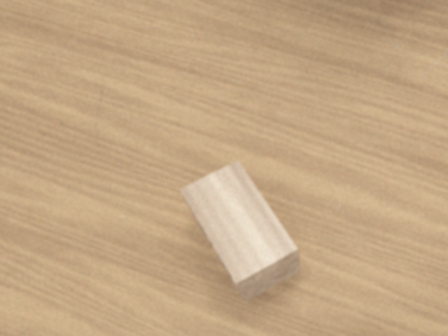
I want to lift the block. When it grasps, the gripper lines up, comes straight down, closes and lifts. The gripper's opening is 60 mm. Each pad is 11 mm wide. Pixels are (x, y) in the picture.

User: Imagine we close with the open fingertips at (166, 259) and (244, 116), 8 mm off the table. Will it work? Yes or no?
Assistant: No
